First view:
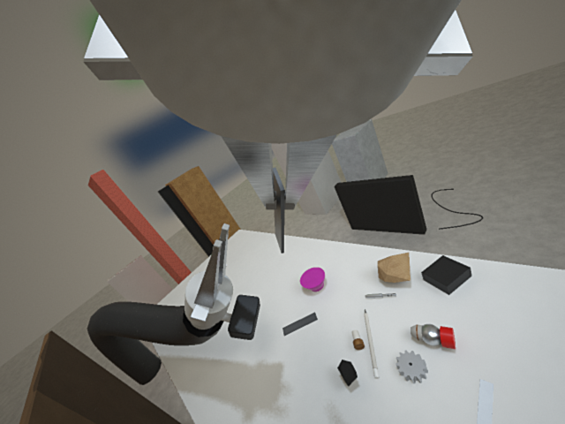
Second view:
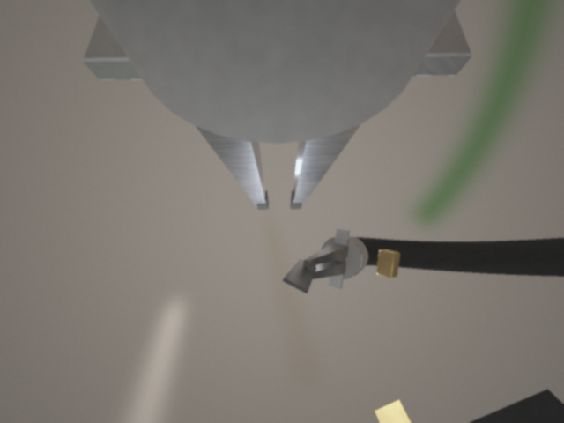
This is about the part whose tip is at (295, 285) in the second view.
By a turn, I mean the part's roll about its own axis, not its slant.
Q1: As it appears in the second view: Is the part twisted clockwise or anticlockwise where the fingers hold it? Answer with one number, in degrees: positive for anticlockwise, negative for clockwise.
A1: -16
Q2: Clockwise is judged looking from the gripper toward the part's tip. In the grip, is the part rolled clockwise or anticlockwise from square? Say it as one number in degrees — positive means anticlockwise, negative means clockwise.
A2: 16
